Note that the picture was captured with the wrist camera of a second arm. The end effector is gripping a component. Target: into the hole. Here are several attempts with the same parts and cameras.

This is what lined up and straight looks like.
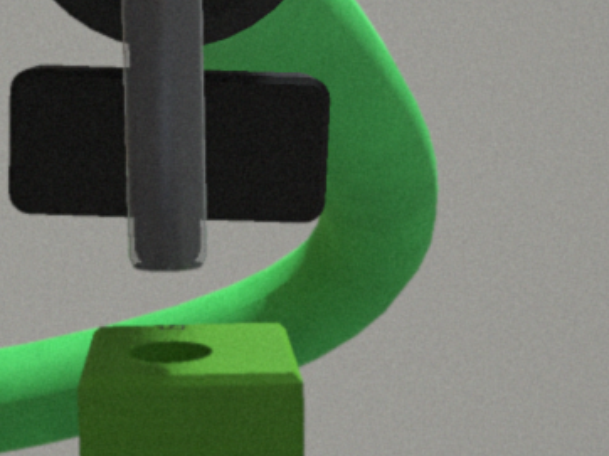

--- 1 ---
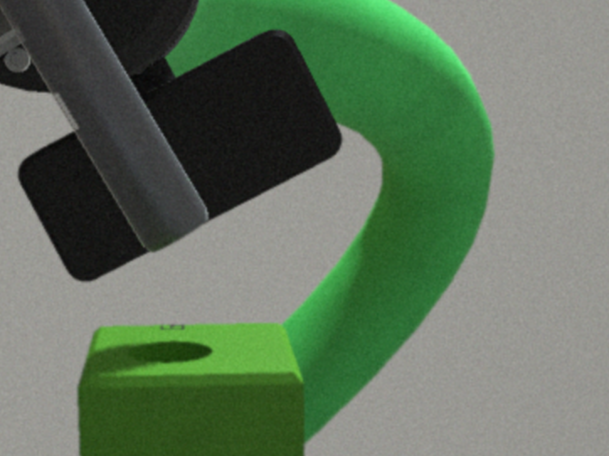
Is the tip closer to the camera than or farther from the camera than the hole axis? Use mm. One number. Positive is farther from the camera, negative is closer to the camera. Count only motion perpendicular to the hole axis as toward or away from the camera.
8.2
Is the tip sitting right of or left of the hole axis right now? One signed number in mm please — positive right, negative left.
1.3

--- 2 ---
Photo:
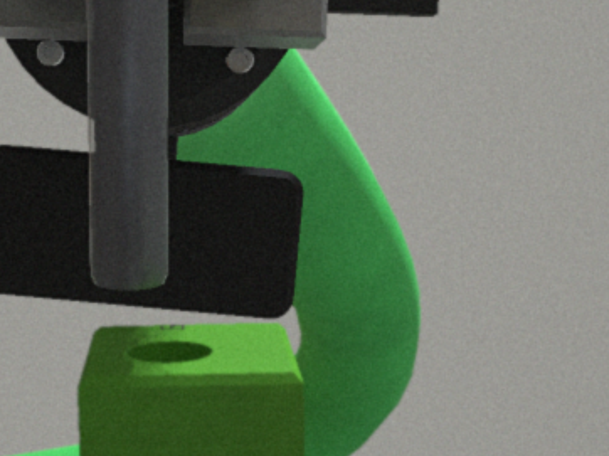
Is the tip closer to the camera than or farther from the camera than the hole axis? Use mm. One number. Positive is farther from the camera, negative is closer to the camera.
0.8
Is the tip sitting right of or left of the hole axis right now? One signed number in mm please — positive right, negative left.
-4.1
